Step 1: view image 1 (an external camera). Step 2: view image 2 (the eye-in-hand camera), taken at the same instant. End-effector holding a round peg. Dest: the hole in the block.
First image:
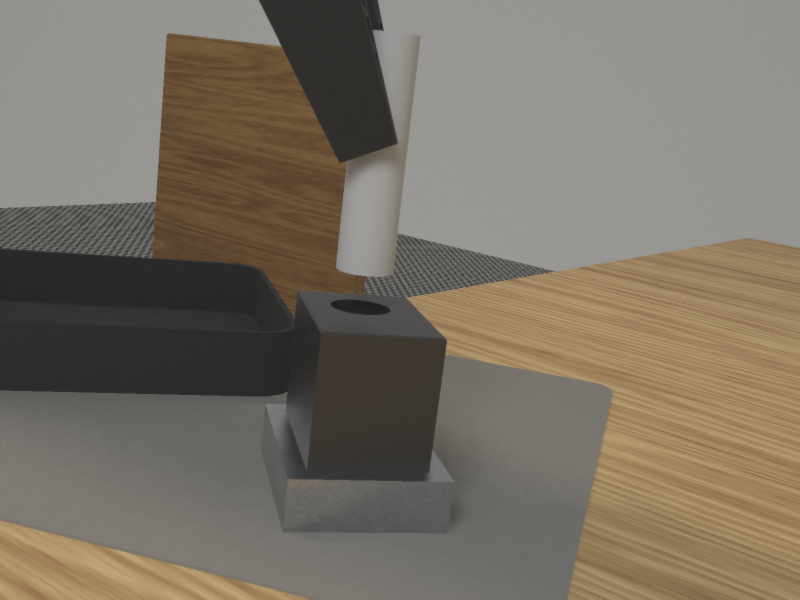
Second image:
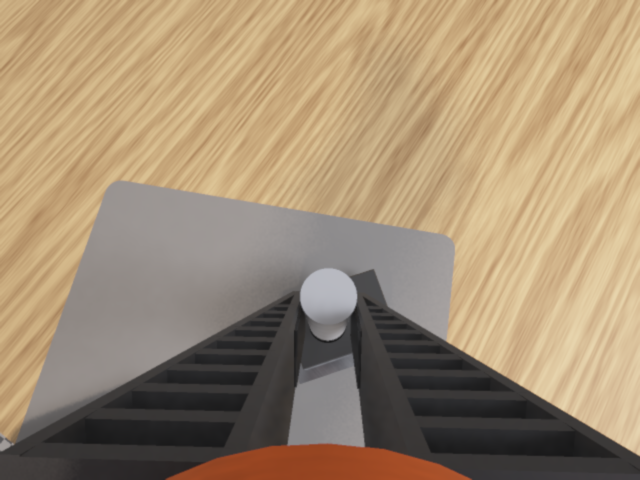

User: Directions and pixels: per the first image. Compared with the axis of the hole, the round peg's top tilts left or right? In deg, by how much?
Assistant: 0°

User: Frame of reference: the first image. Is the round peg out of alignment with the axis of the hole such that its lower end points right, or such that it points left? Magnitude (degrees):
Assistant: 0°

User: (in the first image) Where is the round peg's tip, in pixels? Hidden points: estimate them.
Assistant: (364, 270)

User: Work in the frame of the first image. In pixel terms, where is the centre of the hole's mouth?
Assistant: (360, 307)

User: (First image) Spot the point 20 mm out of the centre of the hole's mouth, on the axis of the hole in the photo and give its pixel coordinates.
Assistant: (367, 243)

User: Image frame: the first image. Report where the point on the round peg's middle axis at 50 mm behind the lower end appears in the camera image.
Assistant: (382, 104)

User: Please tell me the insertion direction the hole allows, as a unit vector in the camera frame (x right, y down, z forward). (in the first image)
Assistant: [-0.12, 0.97, 0.23]

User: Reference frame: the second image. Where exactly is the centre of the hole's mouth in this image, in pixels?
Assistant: (327, 323)

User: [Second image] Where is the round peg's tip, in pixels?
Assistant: (327, 321)

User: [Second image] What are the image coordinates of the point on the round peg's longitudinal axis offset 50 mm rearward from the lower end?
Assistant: (328, 305)

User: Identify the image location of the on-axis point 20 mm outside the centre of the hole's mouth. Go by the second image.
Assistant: (327, 318)

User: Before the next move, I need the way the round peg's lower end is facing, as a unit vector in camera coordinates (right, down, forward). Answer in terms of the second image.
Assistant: [0.01, 0.29, 0.96]

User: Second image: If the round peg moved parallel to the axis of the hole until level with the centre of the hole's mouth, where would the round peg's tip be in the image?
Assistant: (327, 323)

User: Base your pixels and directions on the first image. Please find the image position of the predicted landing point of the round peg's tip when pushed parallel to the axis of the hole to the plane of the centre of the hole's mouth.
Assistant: (360, 307)
